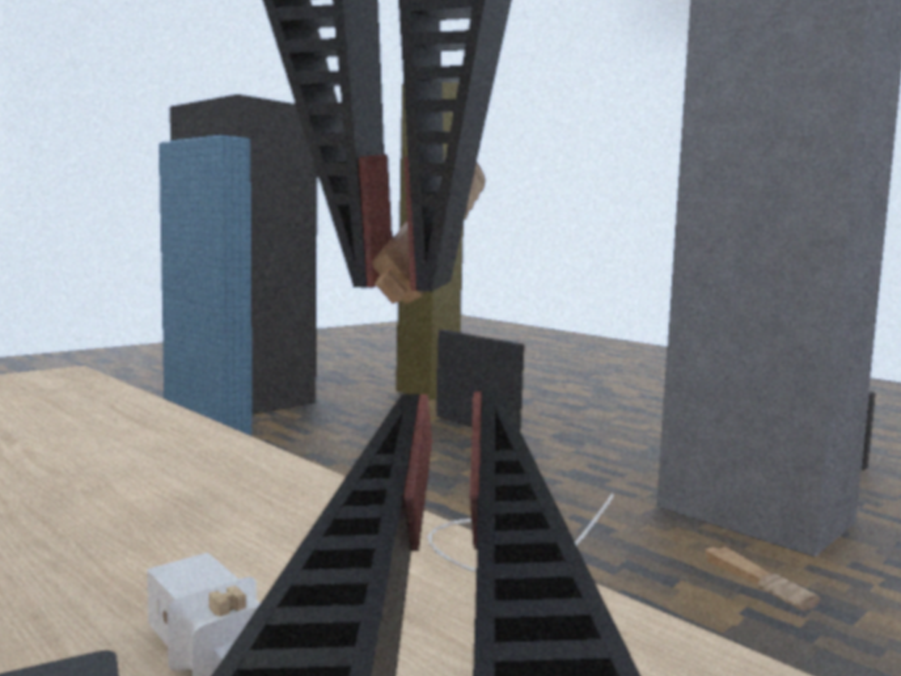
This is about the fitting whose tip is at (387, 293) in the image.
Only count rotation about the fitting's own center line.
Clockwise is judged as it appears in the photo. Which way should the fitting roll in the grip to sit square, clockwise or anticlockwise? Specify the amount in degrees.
Clockwise, 29 degrees
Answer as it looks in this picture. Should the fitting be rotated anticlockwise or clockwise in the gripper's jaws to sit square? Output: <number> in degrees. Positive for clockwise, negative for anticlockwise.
29
